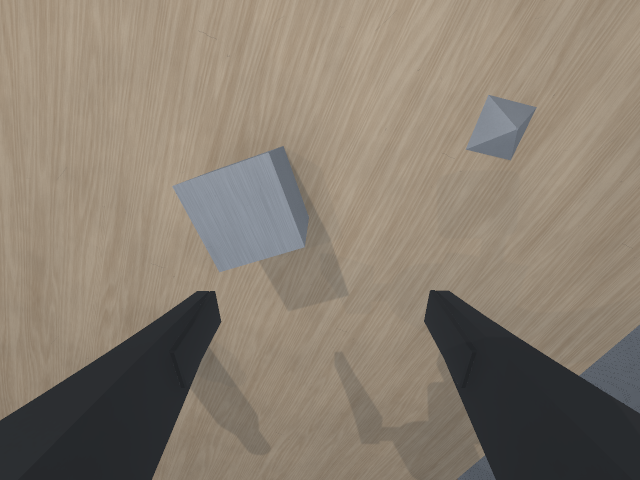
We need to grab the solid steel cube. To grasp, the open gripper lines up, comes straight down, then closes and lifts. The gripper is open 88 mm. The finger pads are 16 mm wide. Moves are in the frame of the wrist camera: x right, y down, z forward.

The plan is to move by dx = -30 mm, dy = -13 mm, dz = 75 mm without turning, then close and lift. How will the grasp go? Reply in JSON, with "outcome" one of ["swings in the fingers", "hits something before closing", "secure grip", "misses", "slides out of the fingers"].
{"outcome": "slides out of the fingers"}
